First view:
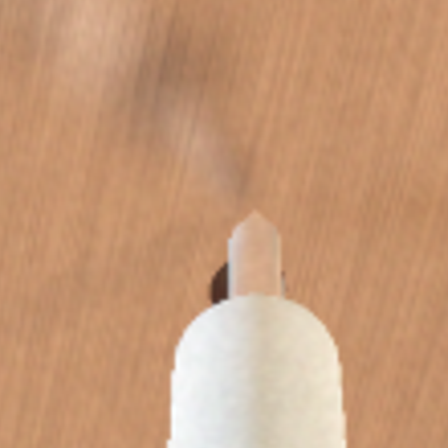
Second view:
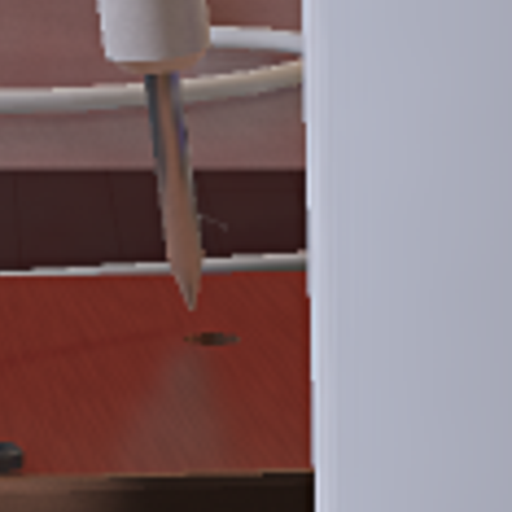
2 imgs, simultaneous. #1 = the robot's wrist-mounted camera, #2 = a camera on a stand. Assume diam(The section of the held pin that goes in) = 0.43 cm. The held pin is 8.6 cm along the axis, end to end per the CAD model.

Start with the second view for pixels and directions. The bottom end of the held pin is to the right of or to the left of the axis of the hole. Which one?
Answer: left
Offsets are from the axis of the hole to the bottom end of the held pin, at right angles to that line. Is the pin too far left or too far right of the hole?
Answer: left
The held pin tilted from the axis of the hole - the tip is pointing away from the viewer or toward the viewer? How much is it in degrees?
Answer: 3° away
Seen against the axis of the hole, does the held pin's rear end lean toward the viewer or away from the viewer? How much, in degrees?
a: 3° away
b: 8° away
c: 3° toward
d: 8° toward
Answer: c
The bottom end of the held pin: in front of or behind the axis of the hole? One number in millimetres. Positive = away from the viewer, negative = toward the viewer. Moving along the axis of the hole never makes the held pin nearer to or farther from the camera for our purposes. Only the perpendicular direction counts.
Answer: +7.6
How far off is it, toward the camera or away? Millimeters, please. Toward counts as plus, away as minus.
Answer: -7.6 mm
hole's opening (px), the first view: [248, 290]
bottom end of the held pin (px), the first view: [255, 214]
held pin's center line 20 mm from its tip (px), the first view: [256, 306]
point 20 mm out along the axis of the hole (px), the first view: [279, 383]
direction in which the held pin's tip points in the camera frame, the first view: [0.00, -0.50, 0.87]
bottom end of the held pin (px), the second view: [192, 310]
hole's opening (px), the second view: [212, 339]
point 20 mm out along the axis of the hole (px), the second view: [212, 175]
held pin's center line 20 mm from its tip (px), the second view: [171, 150]
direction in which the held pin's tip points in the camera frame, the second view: [0.07, 0.94, 0.32]
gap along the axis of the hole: 2.0 mm
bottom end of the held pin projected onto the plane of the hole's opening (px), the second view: [192, 326]
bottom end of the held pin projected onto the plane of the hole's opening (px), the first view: [252, 206]
